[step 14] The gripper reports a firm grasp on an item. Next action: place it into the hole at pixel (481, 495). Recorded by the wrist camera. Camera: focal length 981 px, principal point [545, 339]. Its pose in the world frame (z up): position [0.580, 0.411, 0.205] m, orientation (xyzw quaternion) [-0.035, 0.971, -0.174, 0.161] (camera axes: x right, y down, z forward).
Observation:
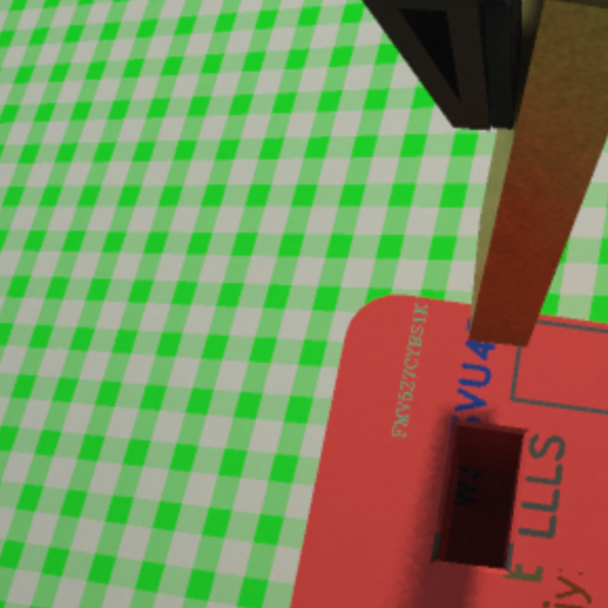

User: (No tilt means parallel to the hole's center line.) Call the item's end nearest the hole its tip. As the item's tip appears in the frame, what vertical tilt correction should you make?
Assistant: Tip tilted up
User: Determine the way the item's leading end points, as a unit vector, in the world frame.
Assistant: [0.44, 0.06, -0.90]
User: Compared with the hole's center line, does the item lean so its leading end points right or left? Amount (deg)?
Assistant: Left, 5 degrees
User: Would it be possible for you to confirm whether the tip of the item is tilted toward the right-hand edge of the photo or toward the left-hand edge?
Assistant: It is tilted toward the left-hand edge.
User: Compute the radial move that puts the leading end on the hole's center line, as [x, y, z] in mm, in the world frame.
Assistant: [-1.1, 28.6, -0.4]
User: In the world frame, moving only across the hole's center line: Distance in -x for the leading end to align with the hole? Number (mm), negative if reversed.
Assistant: 1.1
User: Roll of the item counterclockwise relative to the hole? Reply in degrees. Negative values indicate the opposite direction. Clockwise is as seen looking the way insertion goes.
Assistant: 3
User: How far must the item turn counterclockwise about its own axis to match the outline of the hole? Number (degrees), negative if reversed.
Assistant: -3
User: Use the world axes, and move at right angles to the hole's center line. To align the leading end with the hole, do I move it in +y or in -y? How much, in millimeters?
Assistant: +y, 28.6 mm
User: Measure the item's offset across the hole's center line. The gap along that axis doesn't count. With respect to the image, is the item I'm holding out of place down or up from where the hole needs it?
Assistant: up
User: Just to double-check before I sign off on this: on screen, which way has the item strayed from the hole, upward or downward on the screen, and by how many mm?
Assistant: Upward, 28.5 mm
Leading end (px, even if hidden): [501, 285]
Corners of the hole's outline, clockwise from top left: [457, 423], [524, 433], [506, 569], [435, 559]
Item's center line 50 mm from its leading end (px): [554, 95]
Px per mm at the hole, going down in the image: 5.8
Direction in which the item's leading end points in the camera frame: [-0.15, 0.37, 0.92]
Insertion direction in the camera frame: [-0.07, 0.32, 0.94]
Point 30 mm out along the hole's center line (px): [483, 459]
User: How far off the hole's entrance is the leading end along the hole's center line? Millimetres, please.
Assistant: Unclear from nearly end-on: probably 16 to 35 mm. A look from the side would help.
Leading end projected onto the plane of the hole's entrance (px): [497, 338]
